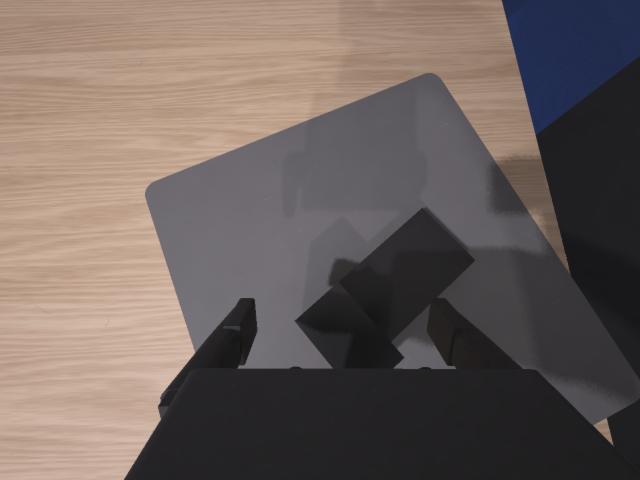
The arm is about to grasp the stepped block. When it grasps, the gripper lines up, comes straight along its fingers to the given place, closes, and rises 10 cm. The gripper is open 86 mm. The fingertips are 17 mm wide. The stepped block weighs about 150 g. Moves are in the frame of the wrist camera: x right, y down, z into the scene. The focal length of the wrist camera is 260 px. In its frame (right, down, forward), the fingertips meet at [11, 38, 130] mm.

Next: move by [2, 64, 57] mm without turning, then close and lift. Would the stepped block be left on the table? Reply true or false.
true
